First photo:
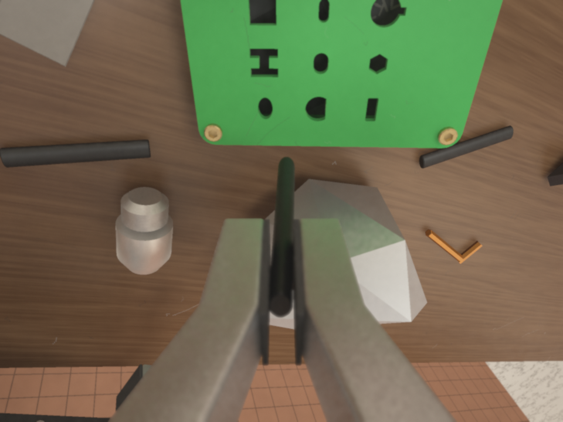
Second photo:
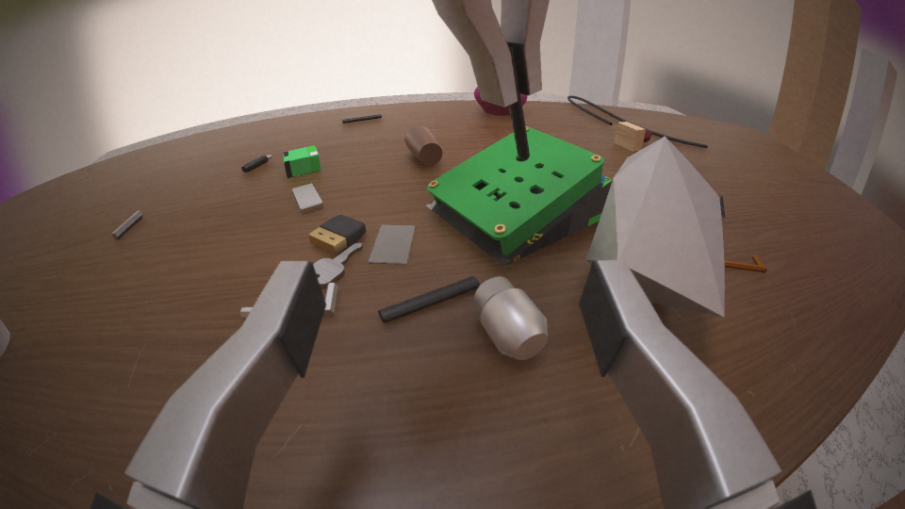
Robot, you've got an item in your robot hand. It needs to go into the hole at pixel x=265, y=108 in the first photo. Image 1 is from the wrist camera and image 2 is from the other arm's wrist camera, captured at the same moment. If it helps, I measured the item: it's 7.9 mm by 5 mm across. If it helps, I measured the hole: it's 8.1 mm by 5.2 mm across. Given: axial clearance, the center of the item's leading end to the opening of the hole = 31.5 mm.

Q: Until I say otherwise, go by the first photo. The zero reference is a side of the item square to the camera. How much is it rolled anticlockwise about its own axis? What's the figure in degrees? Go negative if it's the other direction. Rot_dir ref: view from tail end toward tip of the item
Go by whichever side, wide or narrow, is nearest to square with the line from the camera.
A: 2
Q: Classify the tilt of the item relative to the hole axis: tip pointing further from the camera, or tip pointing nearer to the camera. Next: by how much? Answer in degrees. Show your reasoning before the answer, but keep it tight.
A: If it were straight, the item would be seen about 32° from end-on
It's seen about 32° from end-on
Its tail end leans 32 - 32 = 0°
=> 0°
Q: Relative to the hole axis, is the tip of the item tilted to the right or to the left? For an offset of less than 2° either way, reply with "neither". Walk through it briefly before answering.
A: Tip at [286, 167]
50 mm back along its center line: [280, 299]
If it were straight, that would be at [280, 299]
The difference has a component of 0.0 px to the right
At about 4.94 px/mm, that's 0.0 / 4.94 = 0.0 mm
Its tail end leans asin(0.0 / 50) = 0° that way
=> neither
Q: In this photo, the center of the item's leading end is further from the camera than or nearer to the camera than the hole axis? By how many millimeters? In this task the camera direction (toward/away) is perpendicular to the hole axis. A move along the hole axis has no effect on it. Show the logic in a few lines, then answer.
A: The first photo: tip at [286, 167], hole at [265, 108]
The second photo: tip at [523, 155], hole at [514, 205]
Let g be the gap along the axis, d the offset away from the first photo's camera, and s the offset to the right in the first photo
s ≈ 8.7 mm
In the first photo it looks 15.8 mm out along the axis: 0.41 g + 0.91 d - 0.06 s = 15.8
In the second photo it looks 25.0 mm out along the axis: 0.76 g - 0.55 d + 0.33 s = 25.0
Solving: g = 31.7 mm, d = 3.6 mm
=> 3.6 mm further
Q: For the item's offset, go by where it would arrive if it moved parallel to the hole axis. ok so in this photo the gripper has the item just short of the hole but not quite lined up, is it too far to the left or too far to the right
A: too far to the right
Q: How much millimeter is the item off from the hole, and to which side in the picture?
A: 8.7 mm to the right
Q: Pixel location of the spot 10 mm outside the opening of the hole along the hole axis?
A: [263, 121]
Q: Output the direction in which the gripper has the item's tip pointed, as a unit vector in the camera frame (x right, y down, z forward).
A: [0.03, -0.62, 0.79]
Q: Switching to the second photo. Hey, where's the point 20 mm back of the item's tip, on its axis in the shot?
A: [518, 121]
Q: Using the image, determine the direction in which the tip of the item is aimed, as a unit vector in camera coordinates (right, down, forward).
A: [0.24, 0.66, 0.71]
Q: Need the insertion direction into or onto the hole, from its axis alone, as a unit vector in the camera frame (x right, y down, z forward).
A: [0.24, 0.66, 0.71]
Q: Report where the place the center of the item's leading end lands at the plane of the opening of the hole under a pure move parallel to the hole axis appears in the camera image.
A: [530, 200]
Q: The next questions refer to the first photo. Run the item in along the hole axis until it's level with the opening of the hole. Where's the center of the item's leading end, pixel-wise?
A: [288, 120]
